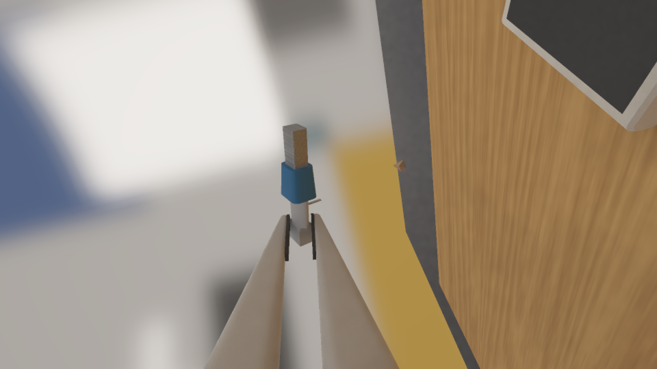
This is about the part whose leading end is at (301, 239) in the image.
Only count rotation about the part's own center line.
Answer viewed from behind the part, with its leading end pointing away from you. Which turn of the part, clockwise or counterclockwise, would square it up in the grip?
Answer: Clockwise
